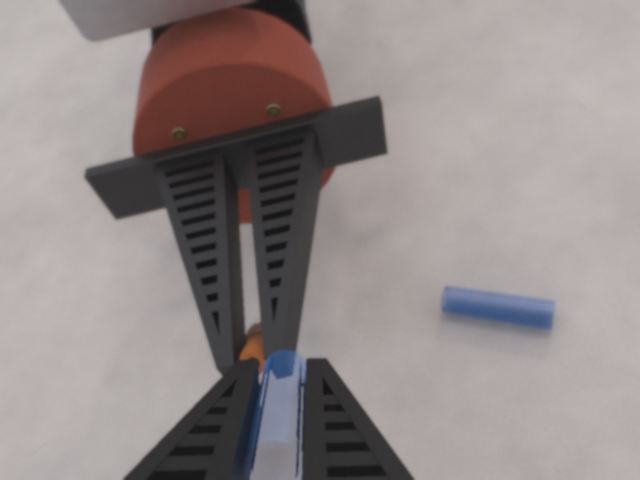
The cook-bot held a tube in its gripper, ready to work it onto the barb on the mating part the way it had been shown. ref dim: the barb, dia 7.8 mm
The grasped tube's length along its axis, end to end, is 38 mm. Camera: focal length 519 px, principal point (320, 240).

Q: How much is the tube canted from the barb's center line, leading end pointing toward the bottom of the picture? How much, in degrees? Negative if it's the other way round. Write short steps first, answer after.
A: Leading end at (285, 369)
30 mm back along its center line: (277, 442)
If it were straight, that would be at (282, 406)
The difference has a component of 37.1 px toward the bottom of the picture
At about 5.49 px/mm, that's 37.1 / 5.49 = 6.8 mm
Its rear end leans asin(6.8 / 30) = 13° that way, so its leading end points toward the top of the picture
Answer: -13
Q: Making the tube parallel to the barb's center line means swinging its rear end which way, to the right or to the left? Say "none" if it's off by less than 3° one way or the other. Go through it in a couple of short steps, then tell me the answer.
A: Leading end at (285, 369)
30 mm back along its center line: (277, 442)
If it were straight, that would be at (282, 406)
The difference has a component of 5.0 px to the left
At about 5.45 px/mm, that's 5.0 / 5.45 = 0.9 mm
Its rear end leans asin(0.9 / 30) = 2° that way, so its leading end points to the right
Answer: none
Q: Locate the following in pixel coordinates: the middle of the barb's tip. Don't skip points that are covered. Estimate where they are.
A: (252, 364)
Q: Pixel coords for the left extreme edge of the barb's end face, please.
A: (240, 364)
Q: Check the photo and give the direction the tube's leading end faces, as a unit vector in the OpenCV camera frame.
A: [-0.02, -0.20, 0.98]
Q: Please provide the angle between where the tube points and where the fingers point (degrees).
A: 0
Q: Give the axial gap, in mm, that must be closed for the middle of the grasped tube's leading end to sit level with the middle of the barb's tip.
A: Unclear from nearly end-on: probably 0 to 13 mm. A side view would settle it.
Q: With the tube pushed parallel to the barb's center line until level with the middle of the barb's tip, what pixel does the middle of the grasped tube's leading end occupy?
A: (285, 364)
